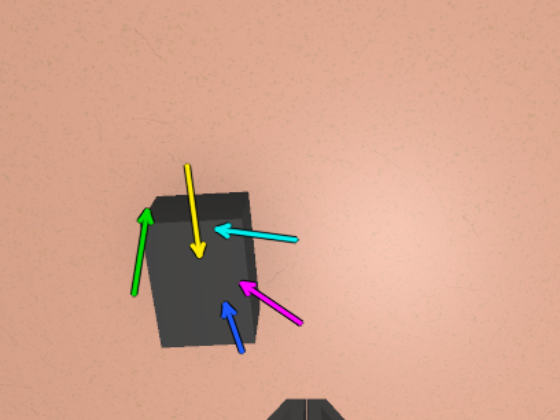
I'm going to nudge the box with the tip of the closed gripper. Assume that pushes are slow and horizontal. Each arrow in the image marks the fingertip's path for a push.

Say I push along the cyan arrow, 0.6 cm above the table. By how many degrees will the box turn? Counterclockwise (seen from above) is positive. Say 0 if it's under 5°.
38

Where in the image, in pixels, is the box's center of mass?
(205, 269)

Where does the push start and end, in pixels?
From (295, 239) to (217, 229)
